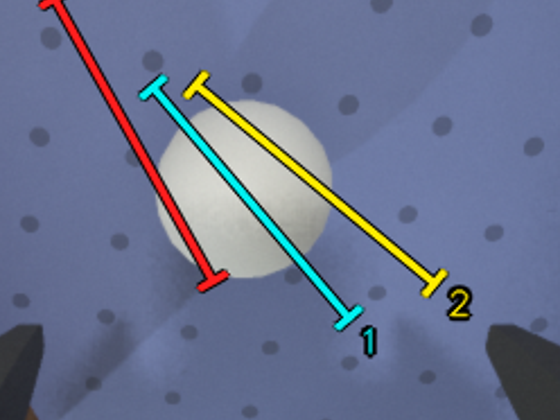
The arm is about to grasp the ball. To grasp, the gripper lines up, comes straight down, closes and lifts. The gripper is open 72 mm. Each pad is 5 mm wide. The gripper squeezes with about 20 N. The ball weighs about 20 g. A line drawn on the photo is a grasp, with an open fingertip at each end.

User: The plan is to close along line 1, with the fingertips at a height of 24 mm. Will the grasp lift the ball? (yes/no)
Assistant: yes
